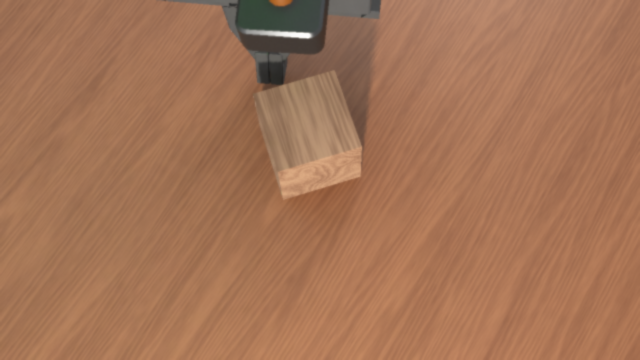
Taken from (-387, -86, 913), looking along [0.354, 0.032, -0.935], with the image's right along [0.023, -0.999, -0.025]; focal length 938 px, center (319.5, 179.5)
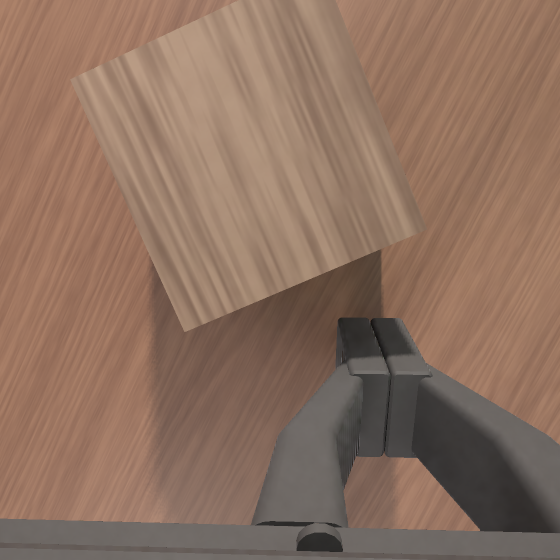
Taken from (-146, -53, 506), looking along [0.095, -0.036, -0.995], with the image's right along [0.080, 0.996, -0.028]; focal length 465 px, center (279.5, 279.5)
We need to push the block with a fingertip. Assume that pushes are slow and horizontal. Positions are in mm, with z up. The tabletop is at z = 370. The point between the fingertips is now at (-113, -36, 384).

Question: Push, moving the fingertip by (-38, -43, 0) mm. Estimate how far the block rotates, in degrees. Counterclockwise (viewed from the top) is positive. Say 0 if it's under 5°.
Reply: -41

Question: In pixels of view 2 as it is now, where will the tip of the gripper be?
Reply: (193, 223)

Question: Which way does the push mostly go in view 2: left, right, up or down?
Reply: left

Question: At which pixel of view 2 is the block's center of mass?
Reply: (258, 171)

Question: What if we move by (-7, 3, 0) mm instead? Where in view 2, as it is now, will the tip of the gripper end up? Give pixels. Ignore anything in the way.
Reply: (377, 327)

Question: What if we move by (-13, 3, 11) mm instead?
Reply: (384, 312)

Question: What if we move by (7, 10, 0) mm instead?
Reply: (405, 375)
